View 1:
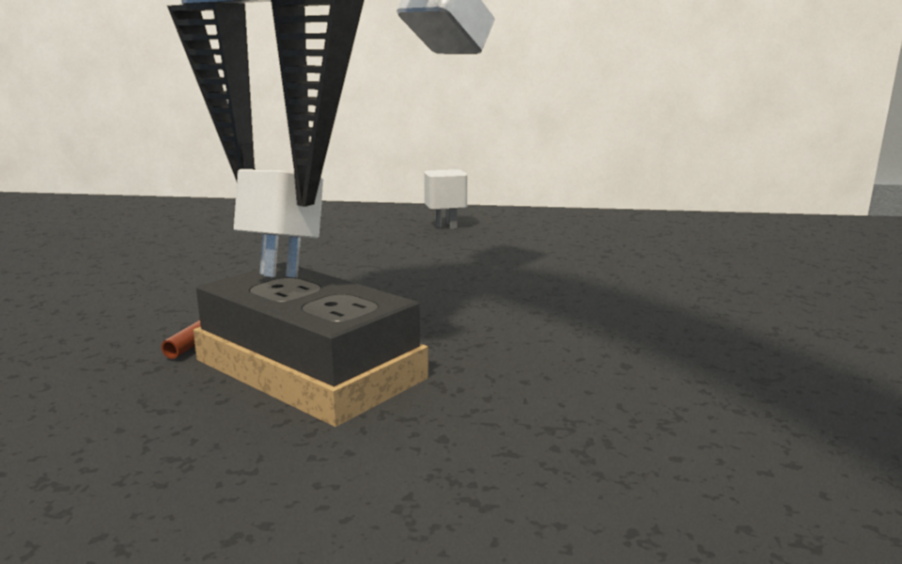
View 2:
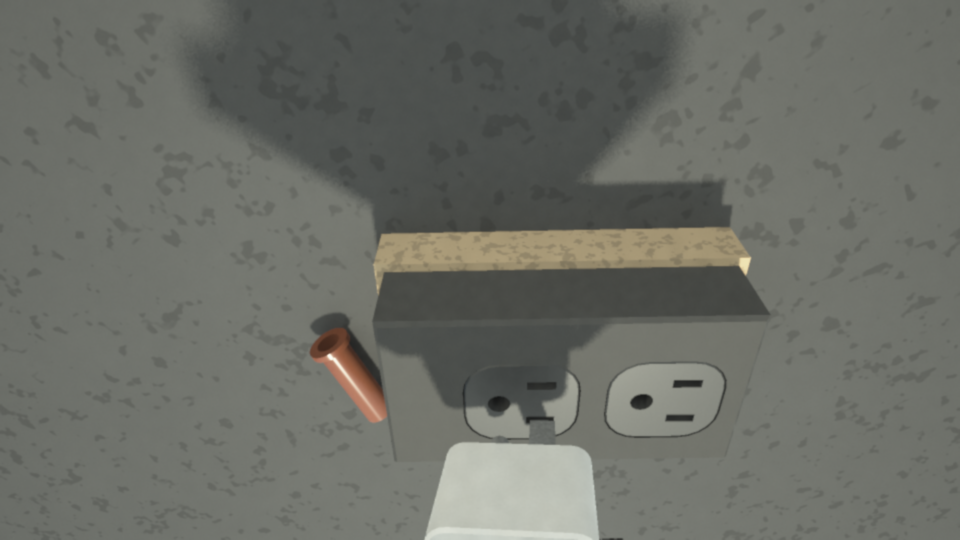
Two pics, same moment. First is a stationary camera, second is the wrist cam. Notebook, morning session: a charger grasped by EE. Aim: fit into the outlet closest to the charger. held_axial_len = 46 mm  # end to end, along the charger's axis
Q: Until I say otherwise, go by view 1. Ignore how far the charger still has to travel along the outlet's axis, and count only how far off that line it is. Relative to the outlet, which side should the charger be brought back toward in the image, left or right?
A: Right
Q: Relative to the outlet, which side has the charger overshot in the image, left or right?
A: Left
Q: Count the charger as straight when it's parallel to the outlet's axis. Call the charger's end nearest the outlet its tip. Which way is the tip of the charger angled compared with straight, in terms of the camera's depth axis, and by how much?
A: Toward the camera, 14°
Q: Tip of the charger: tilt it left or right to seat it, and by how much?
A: Right by 9°
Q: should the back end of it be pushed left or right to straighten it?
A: left
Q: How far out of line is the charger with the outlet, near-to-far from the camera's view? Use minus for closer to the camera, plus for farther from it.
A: -4 mm
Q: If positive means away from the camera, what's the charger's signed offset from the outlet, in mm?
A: -4 mm
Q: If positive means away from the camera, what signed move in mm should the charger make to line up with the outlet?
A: +4 mm
